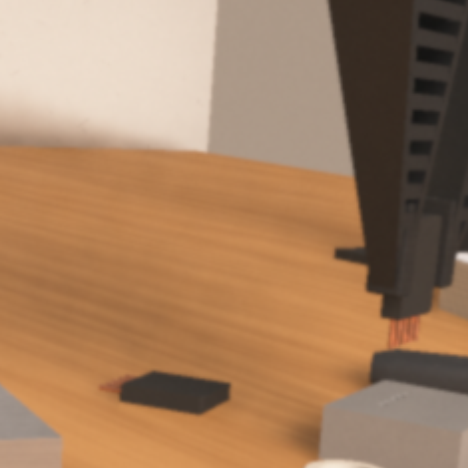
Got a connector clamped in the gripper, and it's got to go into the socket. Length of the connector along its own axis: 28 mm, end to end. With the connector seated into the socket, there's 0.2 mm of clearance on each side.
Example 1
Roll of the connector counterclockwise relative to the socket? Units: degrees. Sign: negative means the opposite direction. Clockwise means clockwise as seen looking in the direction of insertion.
0
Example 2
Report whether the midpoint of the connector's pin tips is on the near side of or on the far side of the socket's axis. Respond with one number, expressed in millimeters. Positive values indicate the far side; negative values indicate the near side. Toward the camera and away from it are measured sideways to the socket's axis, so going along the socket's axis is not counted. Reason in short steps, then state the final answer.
Tip at (402, 344), socket at (394, 398)
Gap along the axis ≈ 13.9 mm
Pushed straight in, it lands at (396, 406)
Its miss has a component of 7.4 px to the near side
Scale that way ≈ 1.02 px/mm
Offset = 7.4 / 1.02 = 7.3 mm
Final answer: -7.3
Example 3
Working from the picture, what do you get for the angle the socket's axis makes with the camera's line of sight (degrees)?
77
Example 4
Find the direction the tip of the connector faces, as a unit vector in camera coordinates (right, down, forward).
[-0.09, 0.97, 0.21]
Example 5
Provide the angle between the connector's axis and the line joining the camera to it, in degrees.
81
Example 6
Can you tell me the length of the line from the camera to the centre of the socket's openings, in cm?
32.7 cm
